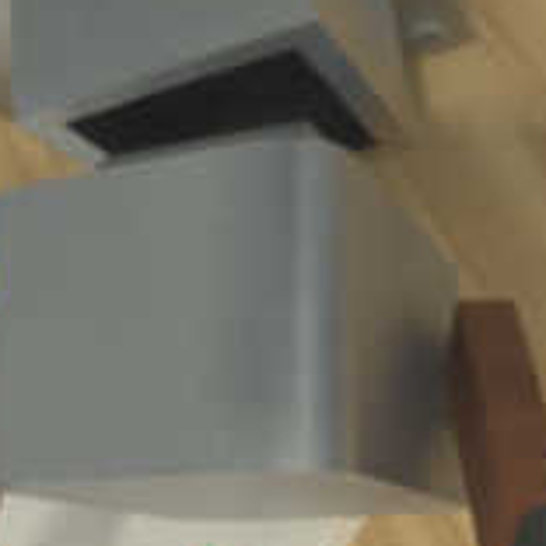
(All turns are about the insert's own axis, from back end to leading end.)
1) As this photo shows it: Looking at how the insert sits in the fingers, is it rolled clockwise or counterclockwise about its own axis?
Counterclockwise
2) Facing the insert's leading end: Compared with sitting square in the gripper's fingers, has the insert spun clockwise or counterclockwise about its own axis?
Clockwise
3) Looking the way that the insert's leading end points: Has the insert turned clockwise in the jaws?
No
